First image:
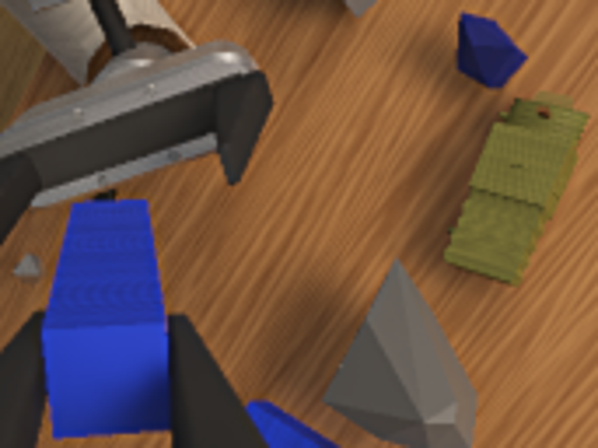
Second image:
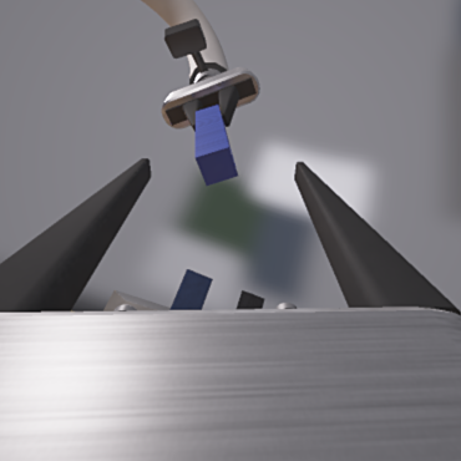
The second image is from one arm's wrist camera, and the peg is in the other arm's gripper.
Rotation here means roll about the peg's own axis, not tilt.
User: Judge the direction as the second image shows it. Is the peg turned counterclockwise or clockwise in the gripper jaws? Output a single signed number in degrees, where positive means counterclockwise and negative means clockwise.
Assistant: -4

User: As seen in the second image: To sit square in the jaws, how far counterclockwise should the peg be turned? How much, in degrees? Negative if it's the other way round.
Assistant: +4
